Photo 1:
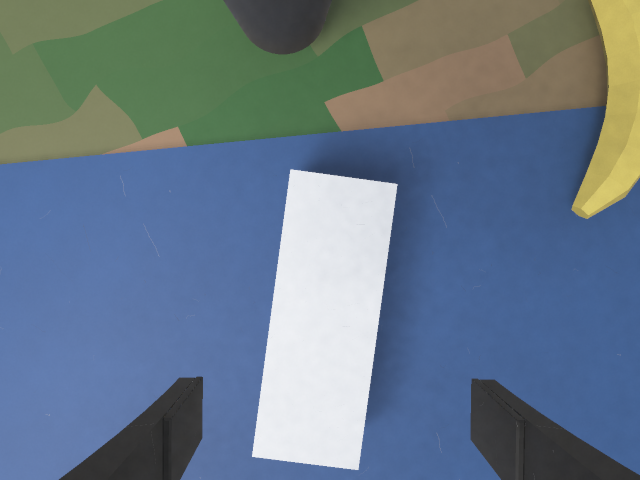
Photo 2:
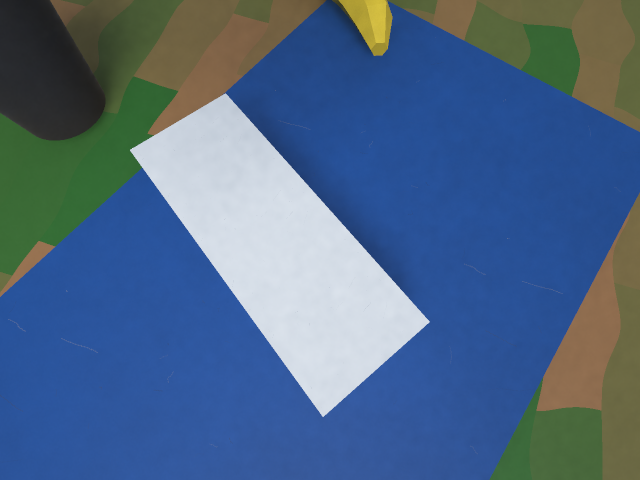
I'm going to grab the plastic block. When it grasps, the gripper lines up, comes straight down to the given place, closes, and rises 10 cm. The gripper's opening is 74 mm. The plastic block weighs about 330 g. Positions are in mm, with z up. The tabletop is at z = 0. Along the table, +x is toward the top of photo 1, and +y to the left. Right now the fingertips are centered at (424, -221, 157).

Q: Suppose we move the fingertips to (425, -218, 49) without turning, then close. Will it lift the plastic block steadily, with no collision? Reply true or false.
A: false

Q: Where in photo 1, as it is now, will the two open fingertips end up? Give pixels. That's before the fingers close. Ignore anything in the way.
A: (247, 325) and (393, 326)

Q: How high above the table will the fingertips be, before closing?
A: 49 mm
